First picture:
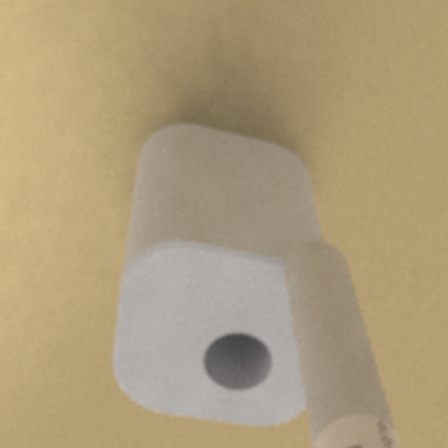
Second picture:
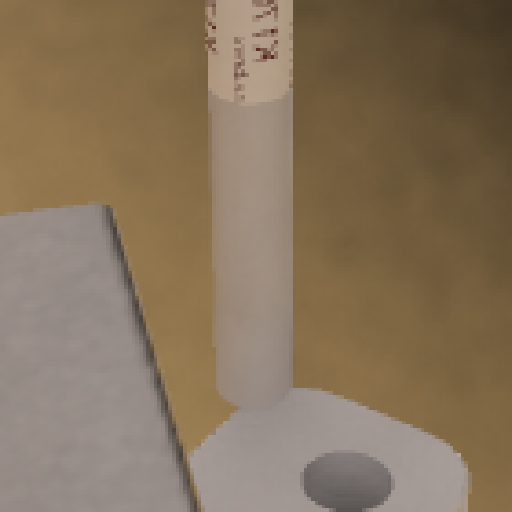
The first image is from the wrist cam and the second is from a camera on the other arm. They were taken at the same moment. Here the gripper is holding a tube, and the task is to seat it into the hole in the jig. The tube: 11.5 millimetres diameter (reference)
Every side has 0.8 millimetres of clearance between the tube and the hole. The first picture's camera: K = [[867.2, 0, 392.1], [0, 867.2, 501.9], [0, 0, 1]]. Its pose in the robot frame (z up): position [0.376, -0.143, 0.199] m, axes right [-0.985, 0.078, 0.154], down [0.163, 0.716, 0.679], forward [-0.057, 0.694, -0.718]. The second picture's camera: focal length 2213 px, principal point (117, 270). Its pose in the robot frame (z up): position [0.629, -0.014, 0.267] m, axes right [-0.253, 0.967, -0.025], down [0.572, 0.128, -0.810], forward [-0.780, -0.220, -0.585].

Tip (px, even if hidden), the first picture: (315, 269)
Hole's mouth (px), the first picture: (238, 362)
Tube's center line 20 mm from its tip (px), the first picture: (328, 325)
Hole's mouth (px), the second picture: (346, 481)
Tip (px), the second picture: (253, 388)
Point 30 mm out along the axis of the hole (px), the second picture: (354, 313)
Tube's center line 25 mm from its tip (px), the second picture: (252, 250)
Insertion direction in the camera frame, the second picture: [0.03, 0.81, 0.59]
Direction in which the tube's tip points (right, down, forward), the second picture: [0.04, 0.82, 0.57]
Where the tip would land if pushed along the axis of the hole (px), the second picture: (253, 389)
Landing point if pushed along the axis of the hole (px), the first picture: (315, 268)

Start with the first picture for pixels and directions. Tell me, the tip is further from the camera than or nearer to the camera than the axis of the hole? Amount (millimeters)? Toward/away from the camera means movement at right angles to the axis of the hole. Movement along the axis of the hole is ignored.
18.5 mm nearer

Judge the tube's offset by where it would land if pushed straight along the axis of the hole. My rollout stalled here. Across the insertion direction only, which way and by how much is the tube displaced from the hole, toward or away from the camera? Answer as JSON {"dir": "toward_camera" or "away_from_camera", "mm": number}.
{"dir": "toward_camera", "mm": 18.5}

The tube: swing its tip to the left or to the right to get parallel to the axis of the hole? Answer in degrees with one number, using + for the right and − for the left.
1

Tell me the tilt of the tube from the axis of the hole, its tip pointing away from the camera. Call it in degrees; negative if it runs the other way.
1

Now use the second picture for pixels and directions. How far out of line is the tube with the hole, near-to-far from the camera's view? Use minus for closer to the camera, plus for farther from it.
+20.2 mm

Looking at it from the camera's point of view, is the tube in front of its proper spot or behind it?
behind

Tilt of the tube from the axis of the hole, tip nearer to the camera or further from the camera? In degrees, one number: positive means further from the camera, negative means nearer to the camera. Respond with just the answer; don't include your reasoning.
-1

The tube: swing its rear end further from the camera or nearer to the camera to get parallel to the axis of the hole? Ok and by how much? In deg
1 degree nearer
